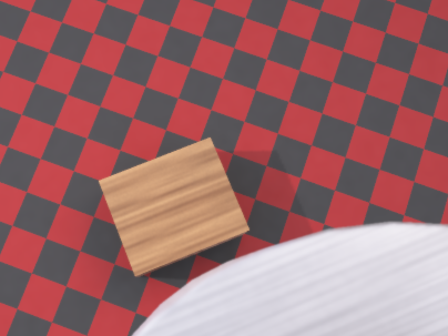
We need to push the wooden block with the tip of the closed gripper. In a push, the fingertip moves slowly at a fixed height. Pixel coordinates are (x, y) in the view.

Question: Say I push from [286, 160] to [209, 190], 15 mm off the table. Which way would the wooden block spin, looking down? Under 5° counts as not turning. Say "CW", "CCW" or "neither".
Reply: neither
